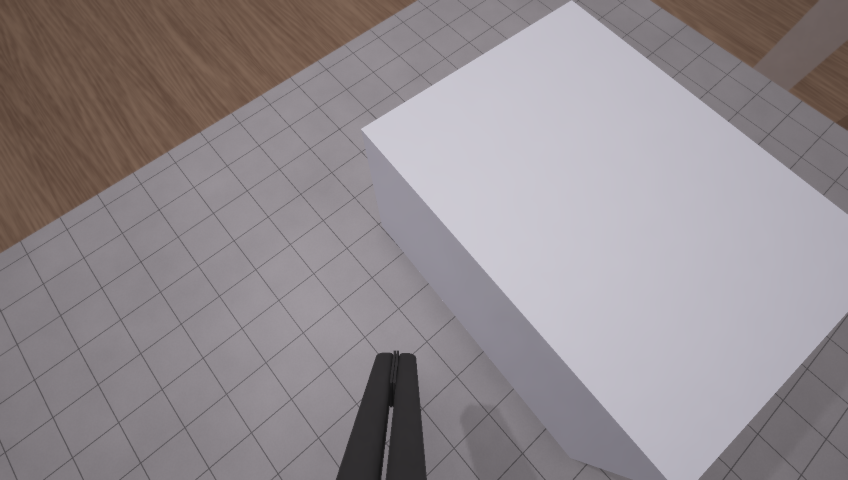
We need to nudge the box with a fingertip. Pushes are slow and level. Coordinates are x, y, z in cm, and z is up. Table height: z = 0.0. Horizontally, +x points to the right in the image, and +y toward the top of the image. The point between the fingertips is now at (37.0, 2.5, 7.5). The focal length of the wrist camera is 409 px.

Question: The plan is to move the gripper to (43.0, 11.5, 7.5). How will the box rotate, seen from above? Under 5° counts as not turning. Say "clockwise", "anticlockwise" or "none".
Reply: clockwise
